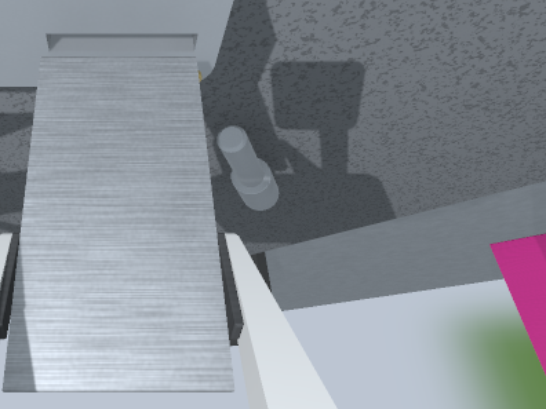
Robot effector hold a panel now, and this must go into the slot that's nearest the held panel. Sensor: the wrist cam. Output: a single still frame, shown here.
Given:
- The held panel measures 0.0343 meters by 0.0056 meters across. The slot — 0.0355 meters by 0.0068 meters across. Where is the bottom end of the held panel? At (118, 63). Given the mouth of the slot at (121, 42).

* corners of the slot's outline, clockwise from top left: (45, 33), (198, 33), (194, 51), (49, 51)
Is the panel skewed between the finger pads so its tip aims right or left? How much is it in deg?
0°
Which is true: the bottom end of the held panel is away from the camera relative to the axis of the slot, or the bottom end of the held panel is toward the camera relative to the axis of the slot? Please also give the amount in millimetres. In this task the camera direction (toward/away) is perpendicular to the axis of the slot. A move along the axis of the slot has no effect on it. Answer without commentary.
toward, 2 mm
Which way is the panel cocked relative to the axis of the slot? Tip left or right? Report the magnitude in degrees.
0°
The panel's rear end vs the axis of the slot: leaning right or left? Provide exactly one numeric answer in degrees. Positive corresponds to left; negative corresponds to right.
0
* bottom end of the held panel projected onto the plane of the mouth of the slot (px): (118, 36)
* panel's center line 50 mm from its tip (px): (118, 304)
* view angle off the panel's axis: 53°
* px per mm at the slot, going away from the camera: 2.7
